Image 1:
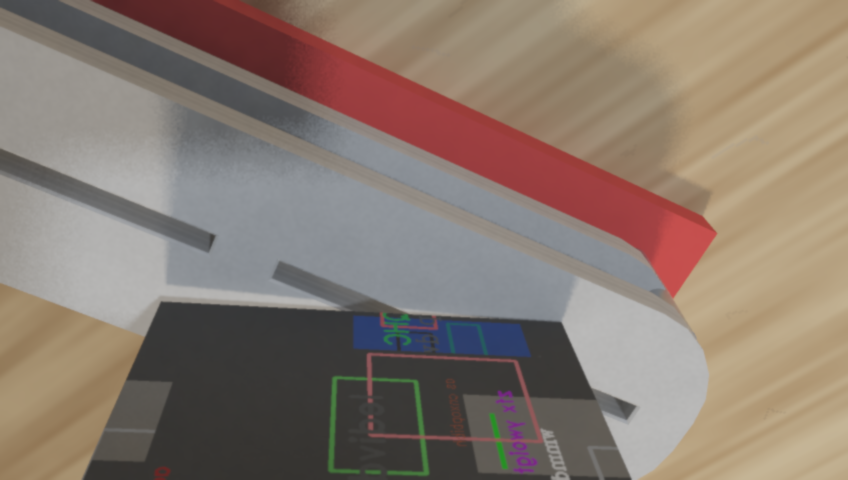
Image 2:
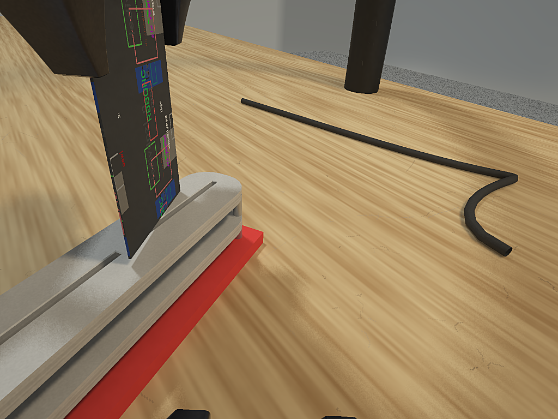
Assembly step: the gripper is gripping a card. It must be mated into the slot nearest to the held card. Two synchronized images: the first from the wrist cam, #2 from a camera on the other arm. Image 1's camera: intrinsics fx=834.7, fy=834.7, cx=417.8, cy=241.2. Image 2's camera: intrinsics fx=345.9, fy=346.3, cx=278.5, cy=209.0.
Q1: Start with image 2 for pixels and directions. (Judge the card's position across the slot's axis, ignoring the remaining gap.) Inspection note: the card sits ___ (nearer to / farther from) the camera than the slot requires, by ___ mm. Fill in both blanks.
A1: Nearer to, 10.7 mm

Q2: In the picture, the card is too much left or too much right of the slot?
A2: Too much left

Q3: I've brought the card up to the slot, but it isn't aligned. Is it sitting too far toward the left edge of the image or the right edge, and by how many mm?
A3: The left edge, 9.9 mm

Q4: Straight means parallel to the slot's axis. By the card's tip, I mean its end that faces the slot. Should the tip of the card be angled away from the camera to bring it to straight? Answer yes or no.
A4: yes

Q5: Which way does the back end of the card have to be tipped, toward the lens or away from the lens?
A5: Toward the lens

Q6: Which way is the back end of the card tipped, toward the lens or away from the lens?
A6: Away from the lens

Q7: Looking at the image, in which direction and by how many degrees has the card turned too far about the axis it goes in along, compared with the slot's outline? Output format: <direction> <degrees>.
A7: counterclockwise 20

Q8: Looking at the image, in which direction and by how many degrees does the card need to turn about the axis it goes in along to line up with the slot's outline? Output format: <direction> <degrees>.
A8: clockwise 20

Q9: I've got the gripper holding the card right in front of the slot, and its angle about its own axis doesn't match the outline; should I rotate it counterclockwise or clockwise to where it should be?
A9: Rotate it 20° clockwise.
